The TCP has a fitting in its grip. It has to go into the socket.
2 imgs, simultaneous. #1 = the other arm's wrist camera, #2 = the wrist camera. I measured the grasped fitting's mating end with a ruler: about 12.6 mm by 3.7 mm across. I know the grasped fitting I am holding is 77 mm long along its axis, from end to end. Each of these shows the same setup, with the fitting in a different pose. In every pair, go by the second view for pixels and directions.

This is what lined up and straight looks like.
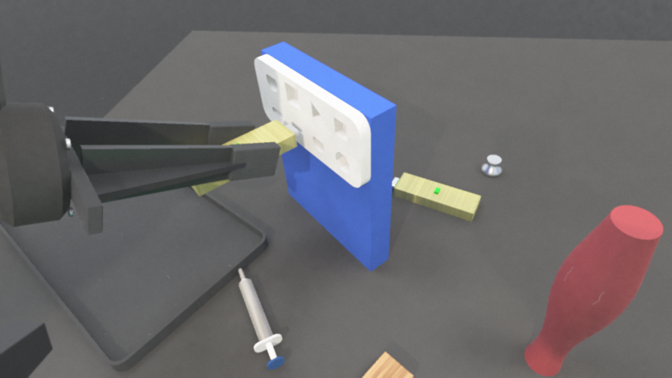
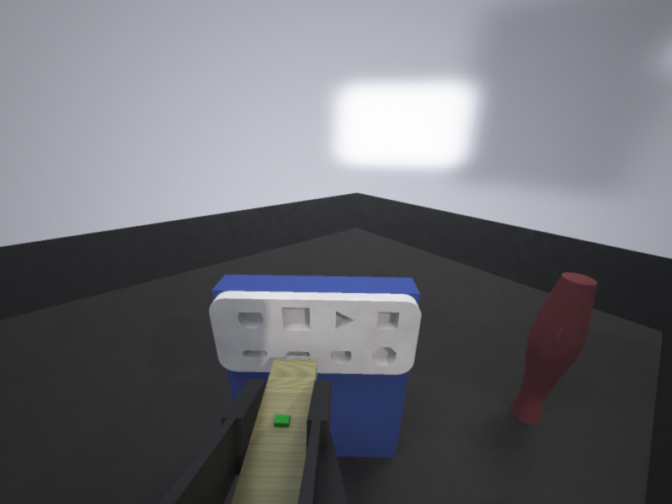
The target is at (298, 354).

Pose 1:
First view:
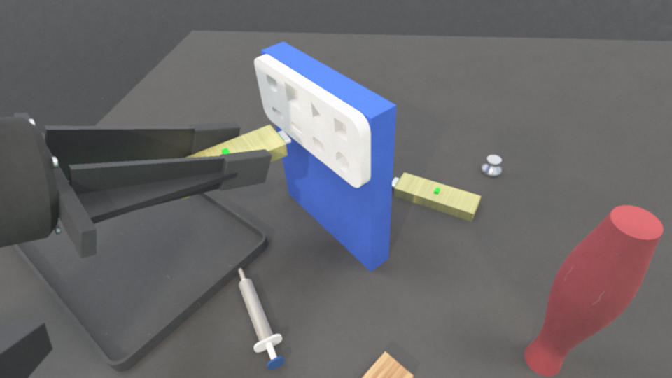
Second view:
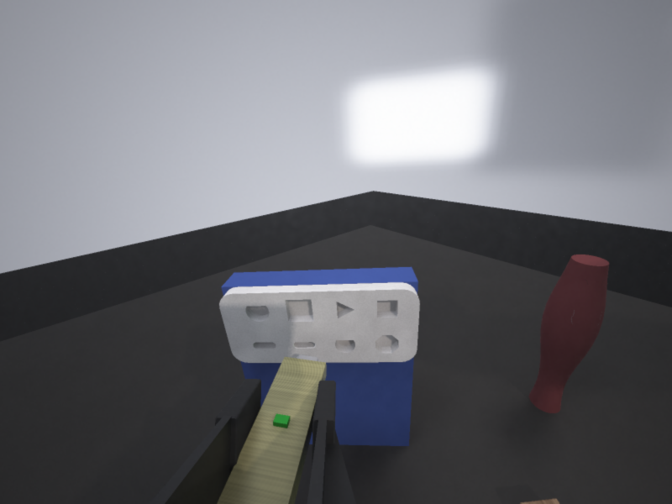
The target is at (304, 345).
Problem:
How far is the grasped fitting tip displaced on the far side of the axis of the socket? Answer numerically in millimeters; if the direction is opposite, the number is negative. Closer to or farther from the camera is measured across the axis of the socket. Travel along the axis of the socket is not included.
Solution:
-1.5

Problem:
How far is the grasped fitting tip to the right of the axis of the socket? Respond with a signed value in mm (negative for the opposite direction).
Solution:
+3.9

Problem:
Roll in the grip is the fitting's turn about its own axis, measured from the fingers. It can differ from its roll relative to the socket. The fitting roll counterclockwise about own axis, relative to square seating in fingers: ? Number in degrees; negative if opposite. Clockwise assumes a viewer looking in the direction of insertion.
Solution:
0

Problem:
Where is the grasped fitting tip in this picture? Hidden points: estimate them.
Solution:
(308, 358)

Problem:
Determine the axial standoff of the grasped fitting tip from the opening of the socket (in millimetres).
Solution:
11.1 mm

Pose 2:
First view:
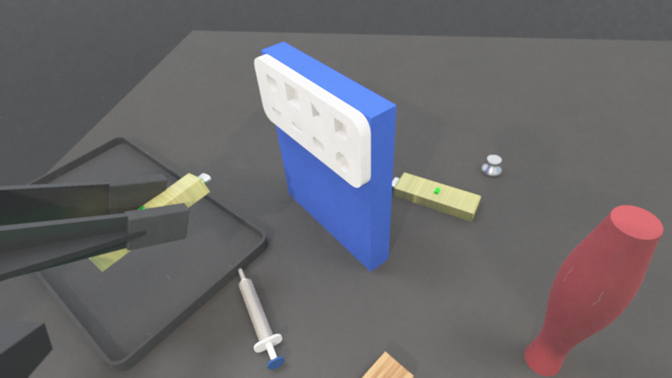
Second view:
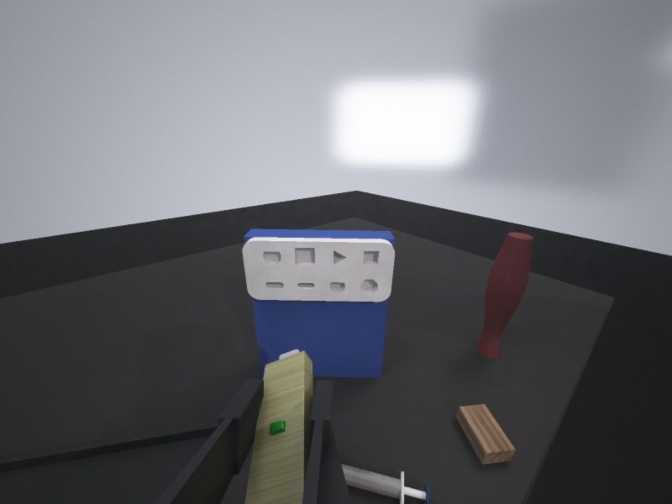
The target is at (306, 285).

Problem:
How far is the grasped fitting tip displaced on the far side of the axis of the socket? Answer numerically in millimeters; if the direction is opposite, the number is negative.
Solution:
+4.9

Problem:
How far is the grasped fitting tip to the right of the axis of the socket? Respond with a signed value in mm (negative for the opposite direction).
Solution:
-0.4

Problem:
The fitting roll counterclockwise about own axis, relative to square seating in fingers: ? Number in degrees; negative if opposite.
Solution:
+23

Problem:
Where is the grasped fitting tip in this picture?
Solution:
(289, 354)

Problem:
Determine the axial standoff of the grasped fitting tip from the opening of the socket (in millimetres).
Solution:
68.2 mm

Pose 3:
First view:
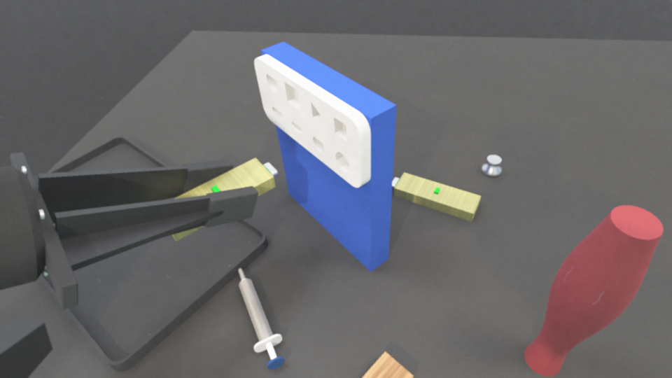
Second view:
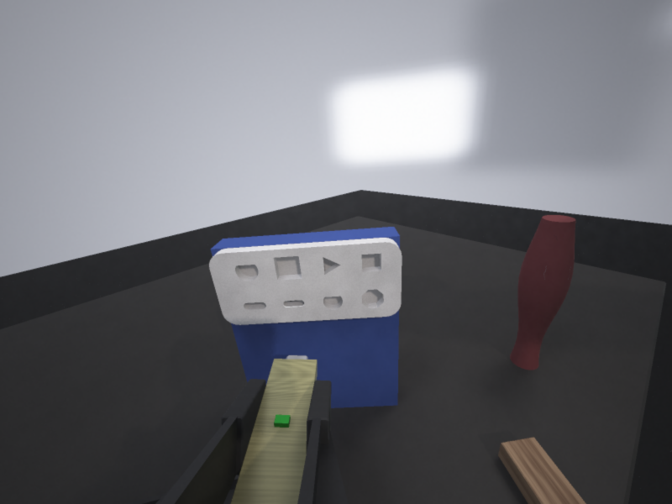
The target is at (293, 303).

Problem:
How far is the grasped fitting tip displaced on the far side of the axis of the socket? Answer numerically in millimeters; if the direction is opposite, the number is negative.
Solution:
+17.5

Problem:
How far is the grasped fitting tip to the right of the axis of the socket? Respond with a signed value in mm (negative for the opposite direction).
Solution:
+9.6

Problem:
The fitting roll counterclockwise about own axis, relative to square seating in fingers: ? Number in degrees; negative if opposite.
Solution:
0

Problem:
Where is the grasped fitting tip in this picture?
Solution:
(297, 357)

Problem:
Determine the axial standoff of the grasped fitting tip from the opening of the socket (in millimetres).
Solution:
25.6 mm
